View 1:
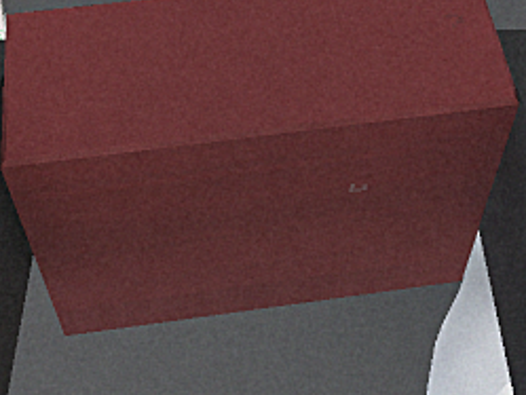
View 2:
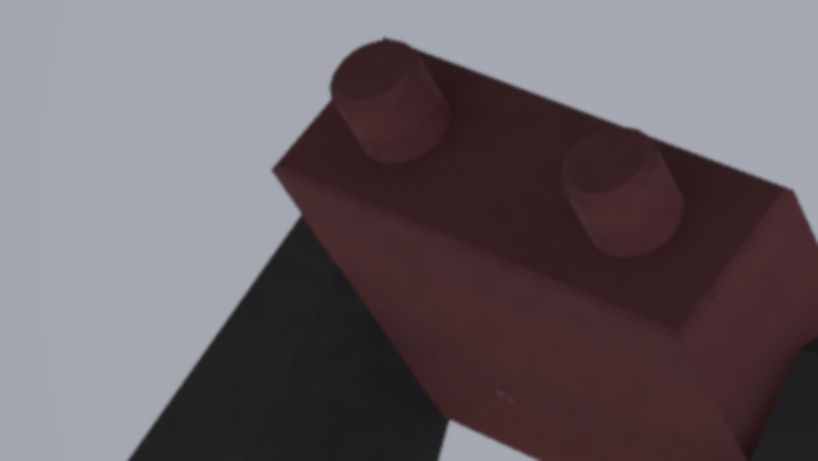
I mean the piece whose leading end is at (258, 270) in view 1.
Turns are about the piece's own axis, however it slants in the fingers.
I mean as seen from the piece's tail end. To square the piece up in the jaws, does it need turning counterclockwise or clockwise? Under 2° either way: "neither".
Clockwise

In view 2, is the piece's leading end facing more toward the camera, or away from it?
Toward
